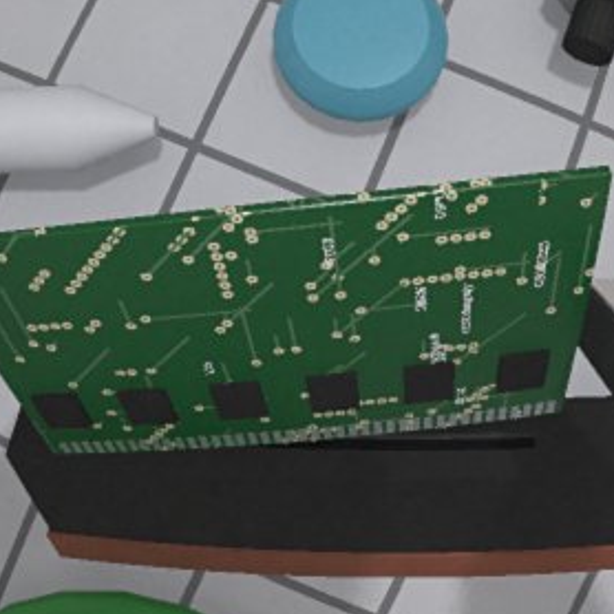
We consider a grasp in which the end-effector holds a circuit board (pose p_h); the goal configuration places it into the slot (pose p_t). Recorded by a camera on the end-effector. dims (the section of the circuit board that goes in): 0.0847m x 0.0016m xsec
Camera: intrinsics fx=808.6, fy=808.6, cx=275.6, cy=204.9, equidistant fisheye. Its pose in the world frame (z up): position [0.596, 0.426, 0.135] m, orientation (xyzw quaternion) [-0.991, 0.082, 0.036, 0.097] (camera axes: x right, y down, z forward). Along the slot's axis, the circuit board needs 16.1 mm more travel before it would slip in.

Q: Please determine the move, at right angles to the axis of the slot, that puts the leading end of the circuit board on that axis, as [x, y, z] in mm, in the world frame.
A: [1.3, 7.3, -5.8]

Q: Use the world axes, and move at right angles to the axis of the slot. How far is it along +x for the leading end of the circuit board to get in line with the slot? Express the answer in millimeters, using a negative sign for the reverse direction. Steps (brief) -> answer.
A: Move right ≈ 0.9 mm, along [0.99, -0.11, -0.06]
Move to the far side ≈ 9.4 mm, along [0.05, 0.79, -0.62]
x: 0.9 × 0.99 + 9.4 × 0.05 = 1.4 mm
So: +1.4

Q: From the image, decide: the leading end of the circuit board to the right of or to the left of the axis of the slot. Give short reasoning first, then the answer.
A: Leading end at (301, 437), slot at (307, 441)
Gap along the axis ≈ 16.1 mm
Pushed straight in, it lands at (304, 485)
Its miss has a component of 4.8 px left
Scale that way ≈ 5.53 px/mm
Offset = 4.8 / 5.53 = 0.9 mm
So: left

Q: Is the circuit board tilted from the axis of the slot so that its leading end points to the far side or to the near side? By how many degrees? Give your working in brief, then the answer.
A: Leading end at (301, 437)
50 mm back along its center line: (249, 219)
If it were straight, that would be at (289, 203)
The difference has a component of 11.6 px to the near side
At about 5.7 px/mm, that's 11.6 / 5.7 = 2.0 mm
Its back end leans asin(2.0 / 50) = 2° that way, so its leading end points to the far side
So: far side, 2°

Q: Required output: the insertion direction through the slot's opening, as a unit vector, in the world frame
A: [-0.11, -0.61, -0.79]

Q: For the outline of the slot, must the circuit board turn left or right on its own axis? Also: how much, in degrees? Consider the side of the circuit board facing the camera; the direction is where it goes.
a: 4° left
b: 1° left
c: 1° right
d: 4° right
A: a

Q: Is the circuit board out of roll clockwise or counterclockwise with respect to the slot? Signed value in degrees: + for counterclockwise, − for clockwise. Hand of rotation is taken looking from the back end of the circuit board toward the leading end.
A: +4

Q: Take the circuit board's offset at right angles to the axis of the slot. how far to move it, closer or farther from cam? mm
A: farther, 9.4 mm

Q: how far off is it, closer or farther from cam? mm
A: closer, 9.4 mm

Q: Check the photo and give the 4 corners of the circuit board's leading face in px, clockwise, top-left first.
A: (67, 446), (547, 405), (549, 414), (66, 454)

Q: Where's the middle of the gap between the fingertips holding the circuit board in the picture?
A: (275, 313)

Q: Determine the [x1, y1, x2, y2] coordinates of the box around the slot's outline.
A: [88, 425, 530, 446]

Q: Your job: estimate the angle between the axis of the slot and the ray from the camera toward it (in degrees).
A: 32°

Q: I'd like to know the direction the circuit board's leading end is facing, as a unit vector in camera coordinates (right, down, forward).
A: [0.14, 0.72, 0.68]

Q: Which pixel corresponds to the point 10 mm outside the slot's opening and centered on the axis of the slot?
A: (305, 411)
